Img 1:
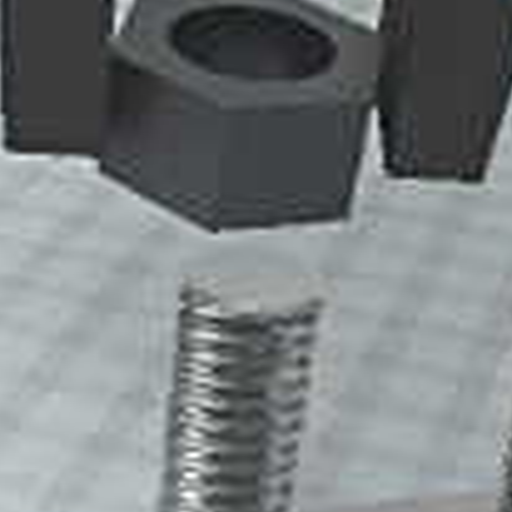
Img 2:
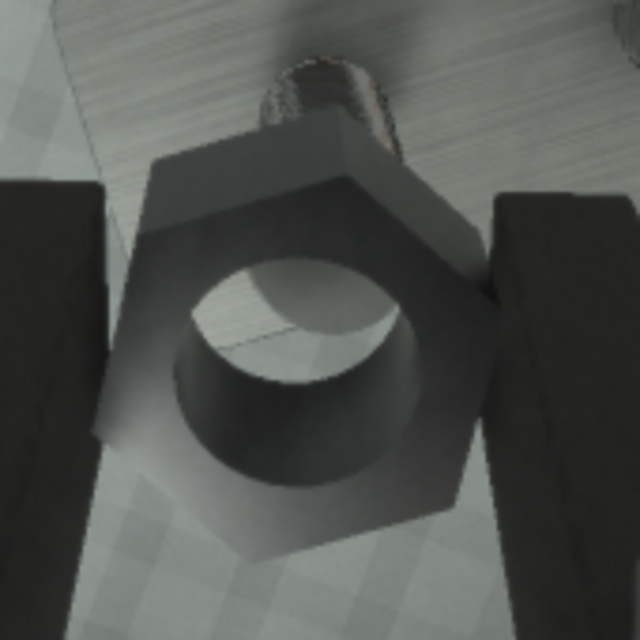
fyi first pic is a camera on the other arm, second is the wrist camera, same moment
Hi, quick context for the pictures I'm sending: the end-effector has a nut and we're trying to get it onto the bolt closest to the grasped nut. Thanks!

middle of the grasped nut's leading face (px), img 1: (233, 164)
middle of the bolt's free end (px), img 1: (252, 275)
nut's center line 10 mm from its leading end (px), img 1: (246, 76)
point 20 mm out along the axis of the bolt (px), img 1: (273, 93)
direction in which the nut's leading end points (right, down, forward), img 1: [-0.10, 0.79, 0.60]
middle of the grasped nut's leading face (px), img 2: (294, 281)
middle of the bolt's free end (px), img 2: (332, 248)
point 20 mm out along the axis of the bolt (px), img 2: (337, 336)
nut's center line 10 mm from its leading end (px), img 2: (296, 347)
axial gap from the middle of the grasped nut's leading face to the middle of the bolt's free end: 11.7 mm
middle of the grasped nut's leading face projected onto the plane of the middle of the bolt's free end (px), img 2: (295, 234)
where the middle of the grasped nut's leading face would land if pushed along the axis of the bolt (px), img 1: (222, 269)
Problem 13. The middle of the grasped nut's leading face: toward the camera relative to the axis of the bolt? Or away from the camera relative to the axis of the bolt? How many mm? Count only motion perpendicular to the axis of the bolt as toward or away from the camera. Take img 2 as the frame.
1.2 mm toward
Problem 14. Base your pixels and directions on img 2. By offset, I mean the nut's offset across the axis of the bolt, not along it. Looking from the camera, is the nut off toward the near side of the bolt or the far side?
Near side
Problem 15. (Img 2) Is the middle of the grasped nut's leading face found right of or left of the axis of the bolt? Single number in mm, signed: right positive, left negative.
-3.1
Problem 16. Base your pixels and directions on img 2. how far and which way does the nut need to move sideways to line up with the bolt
3.1 mm right
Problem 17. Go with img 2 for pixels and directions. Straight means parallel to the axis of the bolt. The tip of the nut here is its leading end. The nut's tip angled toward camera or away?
toward
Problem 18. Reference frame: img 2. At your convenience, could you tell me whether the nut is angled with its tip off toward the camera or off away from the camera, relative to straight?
Toward
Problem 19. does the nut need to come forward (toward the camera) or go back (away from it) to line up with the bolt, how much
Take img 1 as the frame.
forward, 0.8 mm
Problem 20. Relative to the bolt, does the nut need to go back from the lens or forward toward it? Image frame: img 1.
Forward toward the lens, 0.8 mm.
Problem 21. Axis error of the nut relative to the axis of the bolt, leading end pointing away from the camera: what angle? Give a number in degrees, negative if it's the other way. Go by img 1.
7
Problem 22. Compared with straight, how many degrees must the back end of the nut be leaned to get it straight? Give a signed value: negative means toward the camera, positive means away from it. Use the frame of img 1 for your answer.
+7°
